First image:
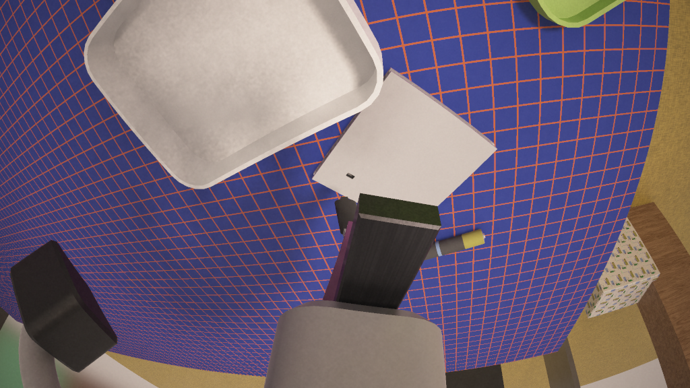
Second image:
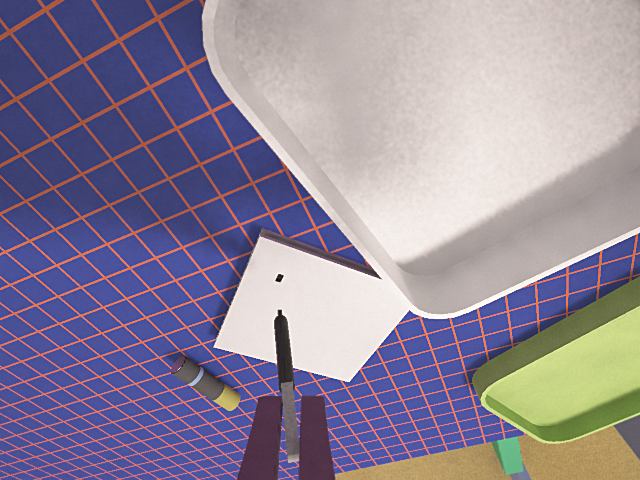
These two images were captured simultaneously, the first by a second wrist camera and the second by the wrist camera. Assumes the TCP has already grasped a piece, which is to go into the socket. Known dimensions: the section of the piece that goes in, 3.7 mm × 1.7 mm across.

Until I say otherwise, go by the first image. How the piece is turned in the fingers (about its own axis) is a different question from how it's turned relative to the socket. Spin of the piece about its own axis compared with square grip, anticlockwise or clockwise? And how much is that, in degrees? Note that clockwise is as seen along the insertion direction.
Can't tell exactly from this view: probably between 21.0° clockwise and 14.0° anticlockwise. I'd look again from closer, or from another side.
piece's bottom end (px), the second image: [279, 312]
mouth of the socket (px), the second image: [279, 278]
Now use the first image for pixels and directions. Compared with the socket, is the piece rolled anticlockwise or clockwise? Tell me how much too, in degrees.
Can't tell exactly from this view: probably between 1.0° anticlockwise and 36.0° anticlockwise. A closer look or another angle would help.
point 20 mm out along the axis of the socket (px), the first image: [347, 199]
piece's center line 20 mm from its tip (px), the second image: [284, 364]
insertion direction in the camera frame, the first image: [0.08, -0.64, 0.77]
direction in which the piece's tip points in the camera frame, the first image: [-0.14, -0.53, 0.83]
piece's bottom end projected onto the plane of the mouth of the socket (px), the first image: [347, 172]
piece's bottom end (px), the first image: [344, 197]
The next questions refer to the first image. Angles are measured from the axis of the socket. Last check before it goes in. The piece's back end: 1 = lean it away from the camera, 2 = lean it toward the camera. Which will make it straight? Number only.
1
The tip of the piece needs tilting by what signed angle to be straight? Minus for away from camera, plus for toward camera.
+8.3°
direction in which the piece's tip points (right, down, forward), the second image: [-0.17, -0.69, 0.70]
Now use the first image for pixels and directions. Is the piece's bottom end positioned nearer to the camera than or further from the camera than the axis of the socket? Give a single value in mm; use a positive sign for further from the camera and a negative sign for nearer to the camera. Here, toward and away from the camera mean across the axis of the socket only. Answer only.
-2.2
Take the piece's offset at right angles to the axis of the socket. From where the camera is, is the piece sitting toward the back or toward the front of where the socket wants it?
front
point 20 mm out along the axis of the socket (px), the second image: [274, 312]
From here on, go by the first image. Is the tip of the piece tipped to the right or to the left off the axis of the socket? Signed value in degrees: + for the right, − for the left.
-11.5
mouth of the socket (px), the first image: [350, 176]
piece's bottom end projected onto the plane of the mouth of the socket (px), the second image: [284, 274]
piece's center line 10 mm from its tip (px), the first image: [346, 209]
